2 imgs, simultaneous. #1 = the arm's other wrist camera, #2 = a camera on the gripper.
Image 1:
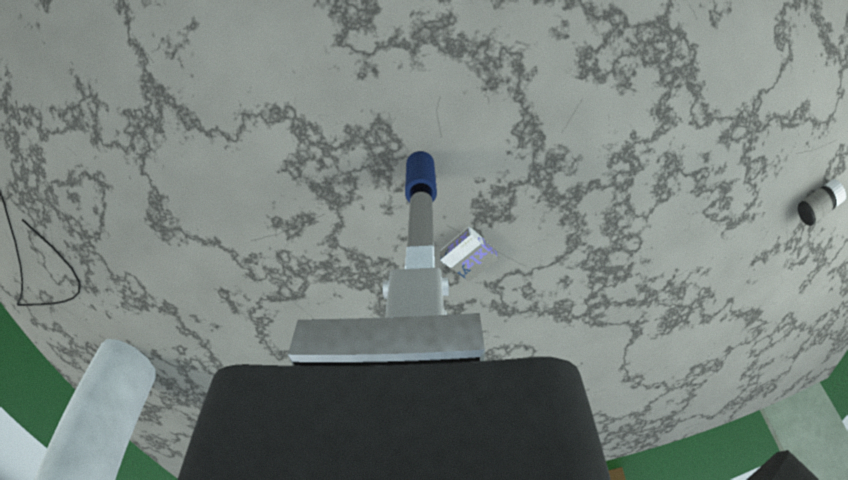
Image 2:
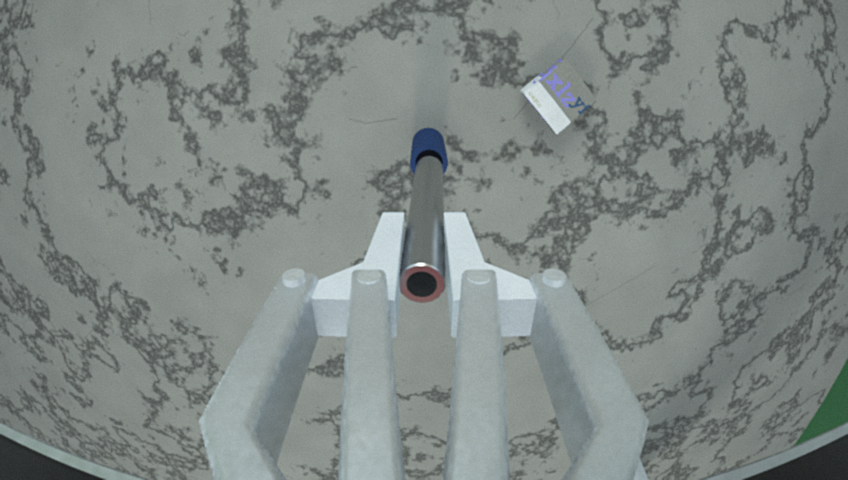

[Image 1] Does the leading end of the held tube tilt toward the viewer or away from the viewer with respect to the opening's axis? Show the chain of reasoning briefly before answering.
Leading end at (421, 202)
30 mm back along its center line: (420, 237)
If it were straight, that would be at (422, 239)
The difference has a component of 1.9 px toward the viewer
At about 2.01 px/mm, that's 1.9 / 2.01 = 0.9 mm
Its tail end leans asin(0.9 / 30) = 2° that way, so its leading end points away from the viewer
So: away

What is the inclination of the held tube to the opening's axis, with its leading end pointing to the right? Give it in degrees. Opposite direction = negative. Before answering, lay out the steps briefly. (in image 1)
Leading end at (421, 202)
30 mm back along its center line: (420, 237)
If it were straight, that would be at (422, 239)
The difference has a component of 1.4 px to the left
At about 2.46 px/mm, that's 1.4 / 2.46 = 0.6 mm
Its tail end leans asin(0.6 / 30) = 1° that way, so its leading end points to the right
So: 1

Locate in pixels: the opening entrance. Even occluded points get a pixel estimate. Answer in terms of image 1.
(421, 193)

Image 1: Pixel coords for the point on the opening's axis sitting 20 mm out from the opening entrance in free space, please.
(421, 215)

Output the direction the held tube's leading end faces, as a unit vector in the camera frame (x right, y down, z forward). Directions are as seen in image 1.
[0.00, -0.55, 0.83]

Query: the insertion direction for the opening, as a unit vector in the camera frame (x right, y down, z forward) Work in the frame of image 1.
[-0.02, -0.58, 0.82]

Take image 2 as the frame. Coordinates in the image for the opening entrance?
(429, 162)

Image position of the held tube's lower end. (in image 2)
(429, 169)

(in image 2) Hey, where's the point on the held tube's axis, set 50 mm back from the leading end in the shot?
(425, 224)

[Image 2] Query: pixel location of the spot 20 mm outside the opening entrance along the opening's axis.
(429, 178)

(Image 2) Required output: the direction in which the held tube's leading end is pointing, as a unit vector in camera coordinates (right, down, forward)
[0.03, -0.47, 0.88]

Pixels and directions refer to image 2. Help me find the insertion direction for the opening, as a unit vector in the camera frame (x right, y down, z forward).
[0.00, -0.45, 0.89]

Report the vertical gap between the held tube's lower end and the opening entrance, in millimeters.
8.5 mm

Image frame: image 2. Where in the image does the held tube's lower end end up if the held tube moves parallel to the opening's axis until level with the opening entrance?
(429, 162)

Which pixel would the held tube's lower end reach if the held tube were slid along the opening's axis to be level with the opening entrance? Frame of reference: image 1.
(421, 193)
